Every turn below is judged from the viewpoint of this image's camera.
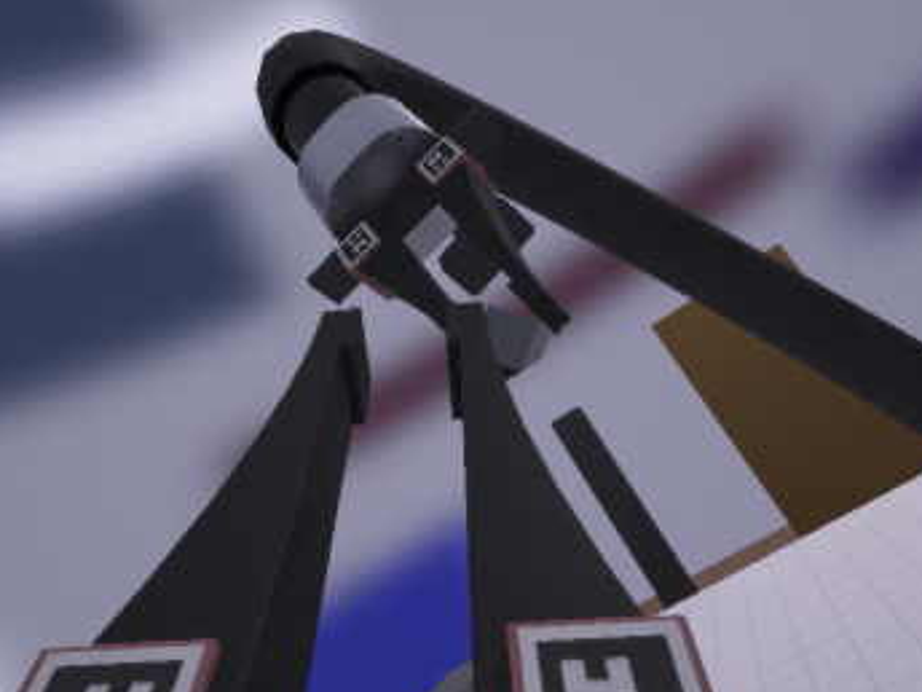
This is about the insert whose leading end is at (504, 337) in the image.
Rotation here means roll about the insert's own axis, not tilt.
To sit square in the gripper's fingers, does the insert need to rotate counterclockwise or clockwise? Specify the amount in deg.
26.5° clockwise

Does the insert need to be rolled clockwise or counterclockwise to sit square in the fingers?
Clockwise

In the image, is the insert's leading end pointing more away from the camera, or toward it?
Toward
